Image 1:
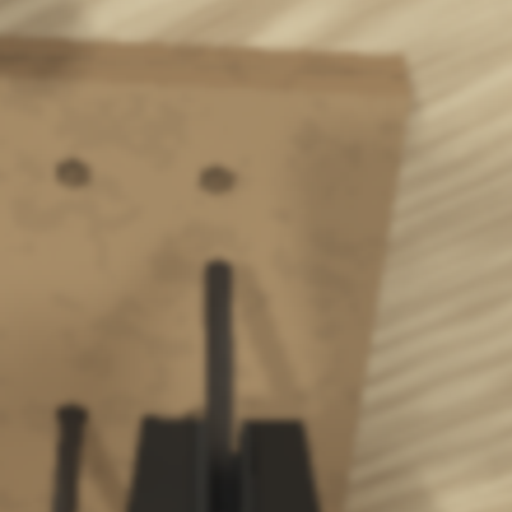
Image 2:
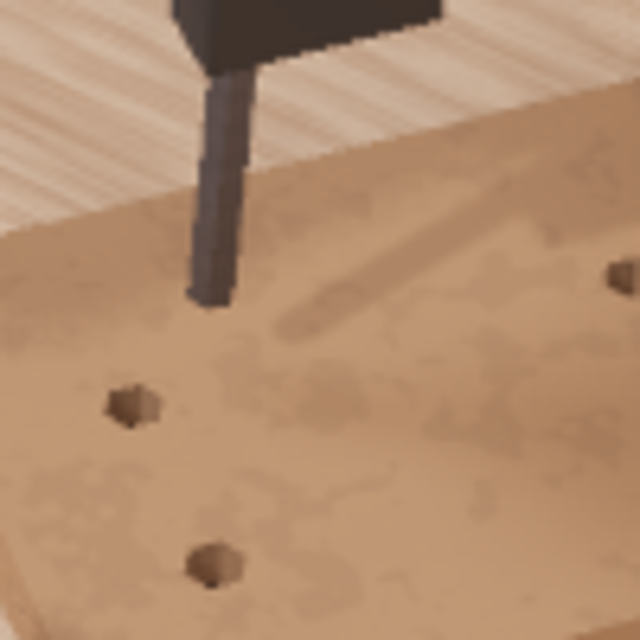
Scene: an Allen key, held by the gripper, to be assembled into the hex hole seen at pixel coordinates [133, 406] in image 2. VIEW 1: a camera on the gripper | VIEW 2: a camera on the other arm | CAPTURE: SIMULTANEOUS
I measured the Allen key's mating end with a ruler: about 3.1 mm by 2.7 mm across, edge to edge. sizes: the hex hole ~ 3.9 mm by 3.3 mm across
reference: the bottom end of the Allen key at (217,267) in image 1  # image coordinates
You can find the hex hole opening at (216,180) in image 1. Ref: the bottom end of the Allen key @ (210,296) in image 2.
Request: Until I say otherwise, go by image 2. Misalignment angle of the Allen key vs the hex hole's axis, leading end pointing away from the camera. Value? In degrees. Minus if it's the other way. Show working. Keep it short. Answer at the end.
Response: Leading end at (210,296)
10 mm back along its center line: (223,163)
If it were straight, that would be at (209,167)
The difference has a component of 3.9 px further from the camera
At about 11.43 px/mm, that's 3.9 / 11.43 = 0.3 mm
Its rear end leans asin(0.3 / 10) = 2° that way, so its leading end points nearer to the camera
=> -2
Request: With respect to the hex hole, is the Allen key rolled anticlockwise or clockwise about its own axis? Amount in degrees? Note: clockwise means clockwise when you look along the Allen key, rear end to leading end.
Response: Unclear from this view: somewhere between 24 deg clockwise and 11 deg anticlockwise. A closer look or another angle would help.
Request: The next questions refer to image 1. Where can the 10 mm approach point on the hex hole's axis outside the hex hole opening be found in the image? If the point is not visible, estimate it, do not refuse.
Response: (217,247)
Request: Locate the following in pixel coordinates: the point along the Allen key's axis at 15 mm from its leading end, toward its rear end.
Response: (219,388)
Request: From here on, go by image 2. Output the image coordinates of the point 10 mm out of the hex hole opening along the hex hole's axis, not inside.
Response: (131,282)
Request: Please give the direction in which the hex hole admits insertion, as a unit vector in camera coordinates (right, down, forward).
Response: [0.05, 0.78, 0.62]
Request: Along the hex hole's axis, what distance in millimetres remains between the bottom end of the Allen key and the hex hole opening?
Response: 7.0 mm
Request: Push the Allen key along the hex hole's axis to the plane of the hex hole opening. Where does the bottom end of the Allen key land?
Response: (210,381)
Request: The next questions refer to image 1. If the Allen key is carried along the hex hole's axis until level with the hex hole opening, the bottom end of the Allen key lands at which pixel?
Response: (217,221)
